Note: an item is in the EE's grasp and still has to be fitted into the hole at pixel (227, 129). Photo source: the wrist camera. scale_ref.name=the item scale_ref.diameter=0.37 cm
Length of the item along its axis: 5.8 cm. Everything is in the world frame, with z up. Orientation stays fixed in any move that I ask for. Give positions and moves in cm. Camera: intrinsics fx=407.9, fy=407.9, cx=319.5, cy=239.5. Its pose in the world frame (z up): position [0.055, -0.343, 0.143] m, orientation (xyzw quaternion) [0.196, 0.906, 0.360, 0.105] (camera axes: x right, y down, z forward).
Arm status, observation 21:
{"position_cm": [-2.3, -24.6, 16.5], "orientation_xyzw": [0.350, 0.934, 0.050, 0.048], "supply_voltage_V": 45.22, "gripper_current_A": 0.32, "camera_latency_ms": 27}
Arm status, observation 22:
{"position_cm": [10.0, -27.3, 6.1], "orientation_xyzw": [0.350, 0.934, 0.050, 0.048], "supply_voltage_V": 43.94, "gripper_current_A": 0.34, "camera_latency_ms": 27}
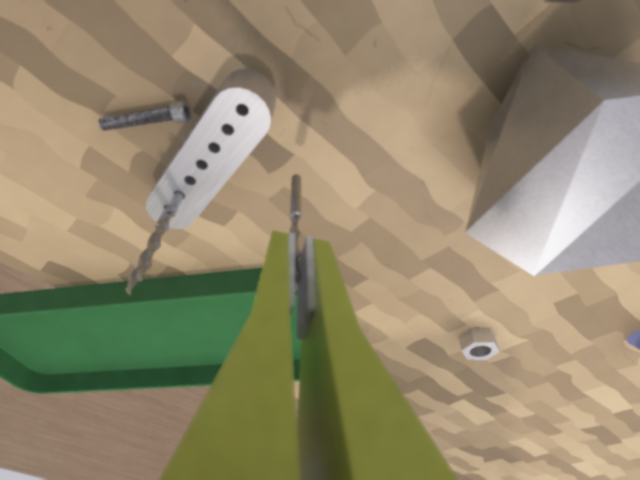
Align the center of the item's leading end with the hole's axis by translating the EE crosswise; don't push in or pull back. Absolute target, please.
[11.3, -30.0, 6.1]

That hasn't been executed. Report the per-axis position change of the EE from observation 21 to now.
[12.3, -2.7, -10.4]
